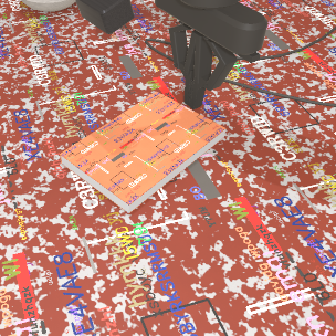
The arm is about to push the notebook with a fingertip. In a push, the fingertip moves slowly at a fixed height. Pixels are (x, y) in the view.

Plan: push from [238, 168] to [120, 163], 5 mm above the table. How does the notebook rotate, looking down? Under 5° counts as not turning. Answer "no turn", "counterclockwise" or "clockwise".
clockwise
